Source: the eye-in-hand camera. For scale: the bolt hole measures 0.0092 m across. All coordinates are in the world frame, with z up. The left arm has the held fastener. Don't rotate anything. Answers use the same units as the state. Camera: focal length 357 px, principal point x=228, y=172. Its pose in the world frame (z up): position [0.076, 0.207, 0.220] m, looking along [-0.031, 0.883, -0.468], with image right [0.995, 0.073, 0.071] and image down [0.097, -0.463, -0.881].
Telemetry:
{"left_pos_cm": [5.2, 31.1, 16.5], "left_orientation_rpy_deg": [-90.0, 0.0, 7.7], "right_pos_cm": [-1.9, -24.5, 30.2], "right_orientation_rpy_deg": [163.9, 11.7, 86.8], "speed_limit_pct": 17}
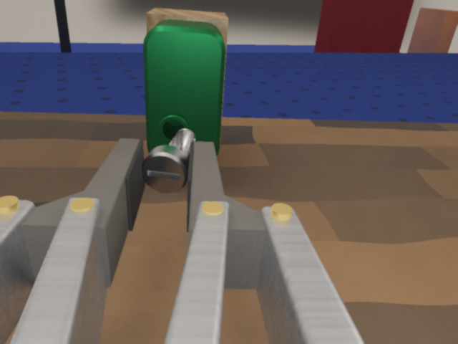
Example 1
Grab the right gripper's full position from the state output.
[-1.9, -24.5, 30.2]
